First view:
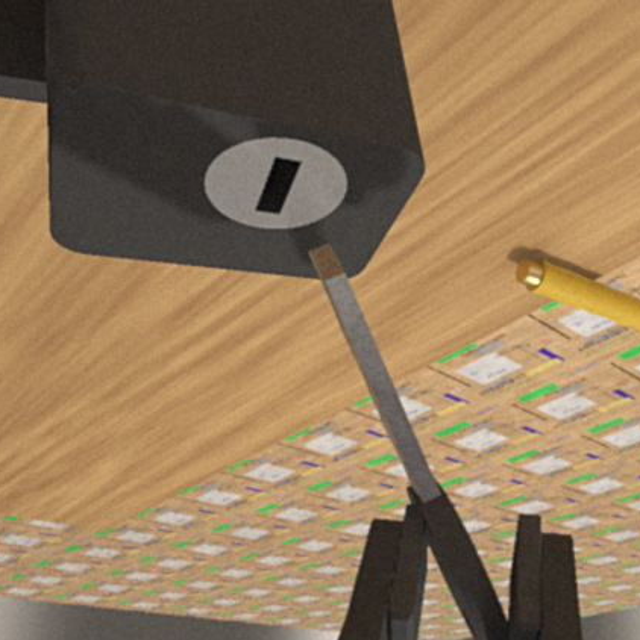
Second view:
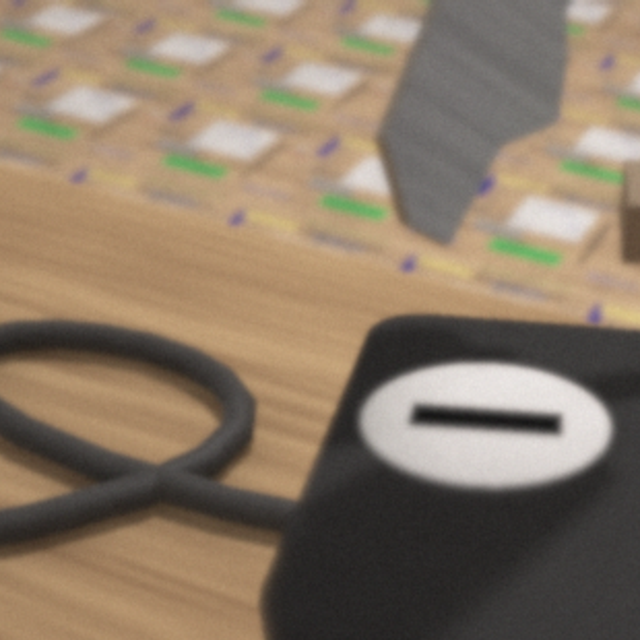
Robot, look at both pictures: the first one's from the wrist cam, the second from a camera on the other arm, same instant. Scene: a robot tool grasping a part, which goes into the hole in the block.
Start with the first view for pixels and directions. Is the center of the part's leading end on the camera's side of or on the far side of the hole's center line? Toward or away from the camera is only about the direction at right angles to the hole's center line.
Camera's side
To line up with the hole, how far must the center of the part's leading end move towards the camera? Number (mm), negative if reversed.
-2.7
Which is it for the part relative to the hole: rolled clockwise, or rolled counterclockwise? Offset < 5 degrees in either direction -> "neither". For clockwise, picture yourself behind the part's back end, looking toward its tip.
Counterclockwise
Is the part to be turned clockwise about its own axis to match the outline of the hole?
Yes
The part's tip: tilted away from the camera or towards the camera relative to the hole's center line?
Towards
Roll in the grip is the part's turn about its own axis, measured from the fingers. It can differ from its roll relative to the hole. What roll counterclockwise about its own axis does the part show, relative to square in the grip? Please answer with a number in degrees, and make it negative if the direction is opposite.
-17
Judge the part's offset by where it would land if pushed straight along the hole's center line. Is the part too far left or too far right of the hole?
right
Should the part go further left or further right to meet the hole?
left
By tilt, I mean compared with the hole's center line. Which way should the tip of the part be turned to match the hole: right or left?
Right
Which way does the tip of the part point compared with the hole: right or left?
Left
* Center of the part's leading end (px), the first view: (318, 247)
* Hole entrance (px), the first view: (277, 186)
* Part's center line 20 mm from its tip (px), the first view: (402, 438)
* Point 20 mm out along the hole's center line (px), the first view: (300, 366)
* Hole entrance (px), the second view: (486, 420)
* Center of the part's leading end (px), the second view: (423, 234)
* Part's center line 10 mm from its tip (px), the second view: (504, 42)
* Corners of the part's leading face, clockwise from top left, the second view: (398, 222), (409, 224), (449, 246), (436, 244)
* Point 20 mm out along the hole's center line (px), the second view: (498, 8)
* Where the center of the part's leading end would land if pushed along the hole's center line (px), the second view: (425, 398)
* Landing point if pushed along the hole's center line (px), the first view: (307, 166)
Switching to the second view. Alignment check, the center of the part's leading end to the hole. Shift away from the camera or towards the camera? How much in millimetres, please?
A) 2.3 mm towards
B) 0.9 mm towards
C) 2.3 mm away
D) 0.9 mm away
A
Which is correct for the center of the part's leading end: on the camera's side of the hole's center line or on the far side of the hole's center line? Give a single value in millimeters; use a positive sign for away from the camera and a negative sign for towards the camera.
2.3
